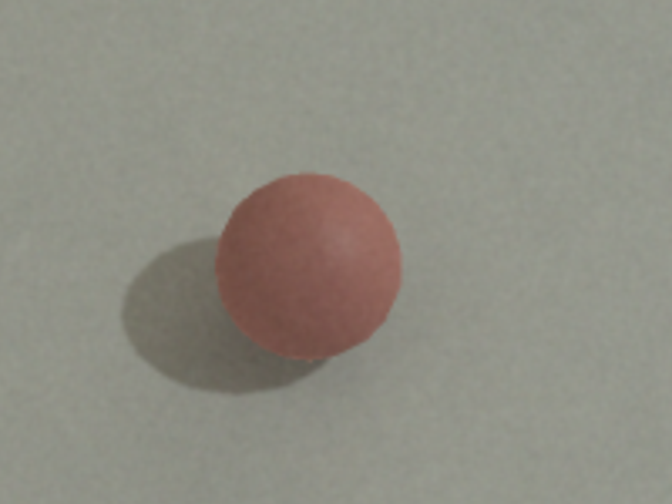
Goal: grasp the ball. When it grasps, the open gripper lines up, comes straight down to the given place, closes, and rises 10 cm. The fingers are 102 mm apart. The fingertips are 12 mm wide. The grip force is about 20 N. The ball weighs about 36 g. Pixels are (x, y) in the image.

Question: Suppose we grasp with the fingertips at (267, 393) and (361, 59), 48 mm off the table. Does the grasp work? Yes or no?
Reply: No
